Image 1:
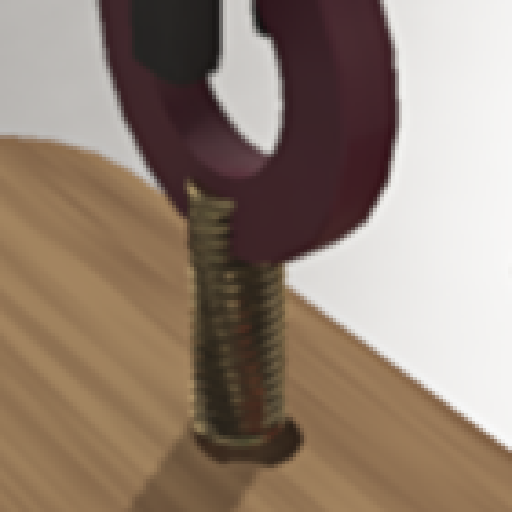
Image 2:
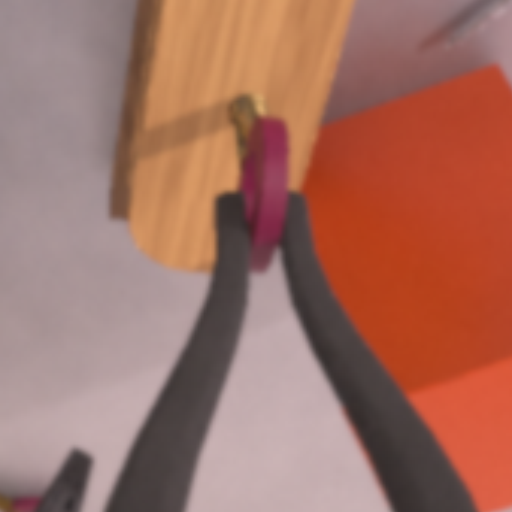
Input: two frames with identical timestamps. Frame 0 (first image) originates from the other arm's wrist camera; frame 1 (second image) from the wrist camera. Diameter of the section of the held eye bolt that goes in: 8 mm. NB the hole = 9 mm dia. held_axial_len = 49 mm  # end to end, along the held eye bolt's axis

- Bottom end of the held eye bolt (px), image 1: (239, 420)
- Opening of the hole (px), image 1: (248, 436)
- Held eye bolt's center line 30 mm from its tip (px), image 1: (236, 95)
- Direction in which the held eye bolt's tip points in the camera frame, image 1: [0.06, 0.81, 0.58]
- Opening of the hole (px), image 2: (246, 112)
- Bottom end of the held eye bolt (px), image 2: (249, 106)
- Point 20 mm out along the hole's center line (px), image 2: (255, 165)
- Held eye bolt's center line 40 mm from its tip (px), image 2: (261, 216)
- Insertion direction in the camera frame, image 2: [-0.04, -0.54, 0.84]
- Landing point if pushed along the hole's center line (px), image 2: (249, 105)
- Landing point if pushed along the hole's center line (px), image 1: (238, 424)
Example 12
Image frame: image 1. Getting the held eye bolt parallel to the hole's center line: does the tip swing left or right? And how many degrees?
Left, 3 degrees
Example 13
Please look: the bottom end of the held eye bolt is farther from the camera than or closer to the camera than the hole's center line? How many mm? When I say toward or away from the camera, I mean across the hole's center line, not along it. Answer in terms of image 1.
Farther, 2 mm
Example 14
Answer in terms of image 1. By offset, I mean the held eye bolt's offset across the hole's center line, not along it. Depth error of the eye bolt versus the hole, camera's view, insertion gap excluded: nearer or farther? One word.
farther
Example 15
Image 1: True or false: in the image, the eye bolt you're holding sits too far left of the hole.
True
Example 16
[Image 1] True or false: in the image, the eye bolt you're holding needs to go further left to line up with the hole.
False
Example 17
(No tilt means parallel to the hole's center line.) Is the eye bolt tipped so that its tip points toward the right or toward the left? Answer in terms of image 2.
Its tip points toward the right.
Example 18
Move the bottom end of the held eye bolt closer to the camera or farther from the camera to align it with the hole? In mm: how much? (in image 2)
Farther, 2 mm
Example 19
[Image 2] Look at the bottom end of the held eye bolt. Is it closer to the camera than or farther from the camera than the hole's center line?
Closer
